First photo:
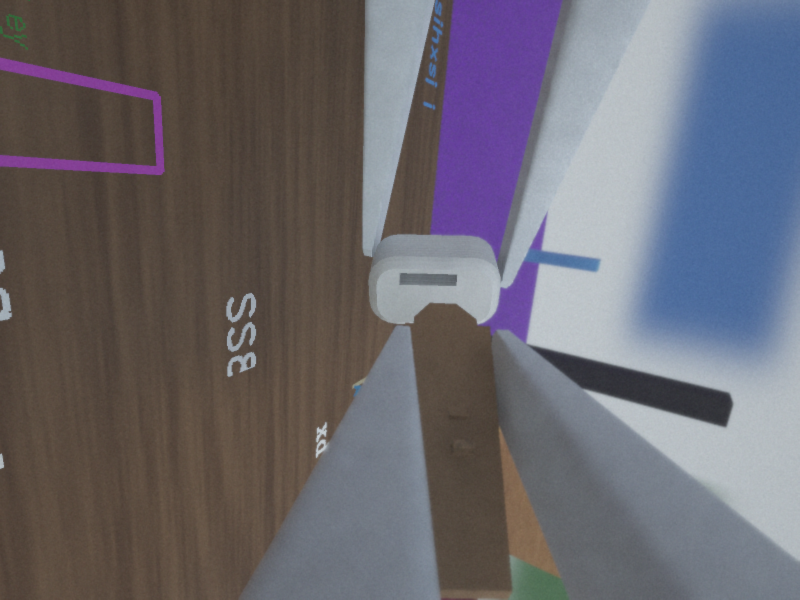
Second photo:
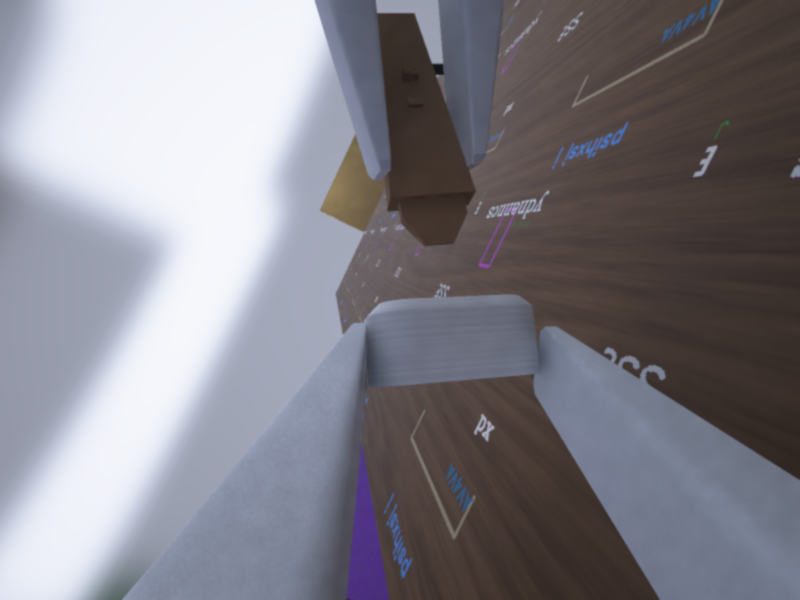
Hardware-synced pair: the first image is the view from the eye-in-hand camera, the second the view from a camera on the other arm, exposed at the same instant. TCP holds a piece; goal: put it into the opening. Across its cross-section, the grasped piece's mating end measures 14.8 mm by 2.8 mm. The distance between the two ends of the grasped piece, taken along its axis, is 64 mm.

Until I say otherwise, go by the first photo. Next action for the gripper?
Tilt the piece's tail end 3° left and 8° to the near side, pivoting on its tip. Roll it 4° counterclockwise, as seen from its tail end. Shift the piece 3.7 mm left. Then slide it straight in.
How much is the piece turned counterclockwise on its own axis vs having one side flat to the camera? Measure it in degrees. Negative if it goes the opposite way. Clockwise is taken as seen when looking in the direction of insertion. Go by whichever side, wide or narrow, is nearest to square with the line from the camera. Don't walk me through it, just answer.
-11
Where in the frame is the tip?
(442,305)
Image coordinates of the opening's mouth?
(427,279)
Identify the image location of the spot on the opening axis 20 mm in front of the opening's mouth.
(427,321)
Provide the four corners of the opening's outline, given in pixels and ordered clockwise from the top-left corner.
(399,273), (457,274), (456,286), (399,284)
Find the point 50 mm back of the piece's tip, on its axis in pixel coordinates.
(464,501)
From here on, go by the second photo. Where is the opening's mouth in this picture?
(461,298)
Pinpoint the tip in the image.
(439,244)
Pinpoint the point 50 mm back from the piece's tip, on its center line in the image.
(402,60)
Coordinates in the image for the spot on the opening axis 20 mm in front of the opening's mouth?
(452,210)
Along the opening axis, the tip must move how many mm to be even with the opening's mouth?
12.4 mm
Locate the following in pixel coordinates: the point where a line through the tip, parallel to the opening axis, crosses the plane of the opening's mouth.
(444,299)
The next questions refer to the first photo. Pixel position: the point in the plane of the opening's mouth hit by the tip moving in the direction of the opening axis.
(441,280)
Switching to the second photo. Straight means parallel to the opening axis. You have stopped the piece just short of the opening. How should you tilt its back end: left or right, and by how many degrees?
Right, 5°
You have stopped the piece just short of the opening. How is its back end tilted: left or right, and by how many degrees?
Left, 5°
